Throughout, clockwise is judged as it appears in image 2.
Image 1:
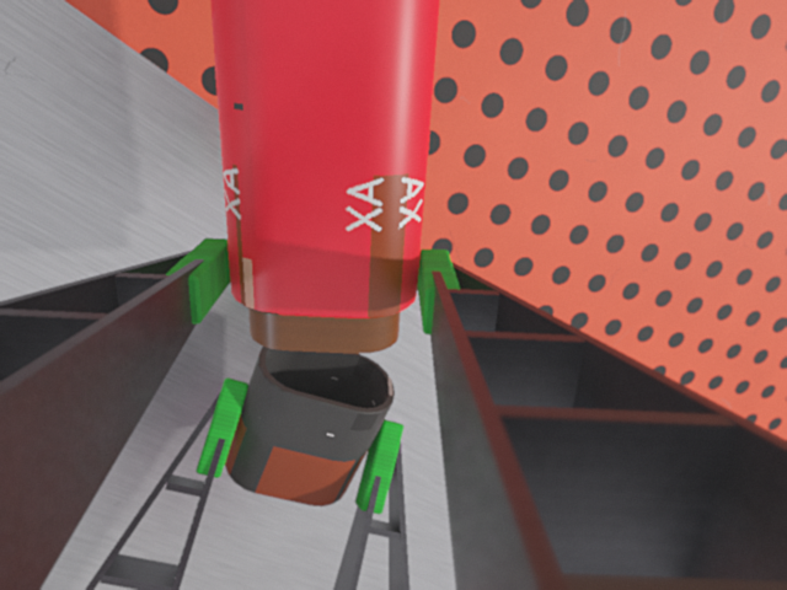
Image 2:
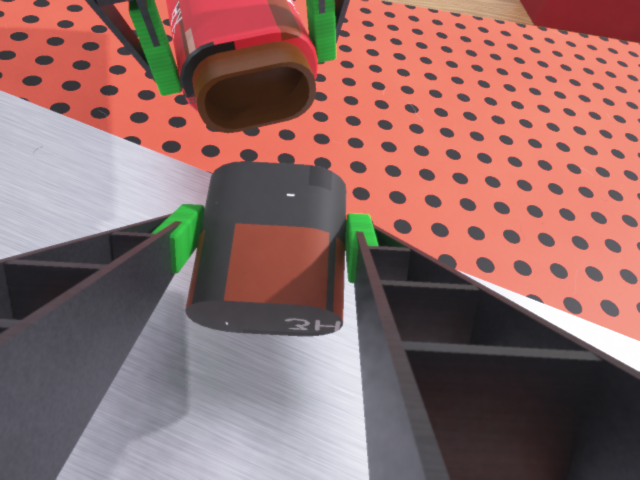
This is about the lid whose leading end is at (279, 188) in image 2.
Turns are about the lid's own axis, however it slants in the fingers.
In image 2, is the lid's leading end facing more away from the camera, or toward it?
Away
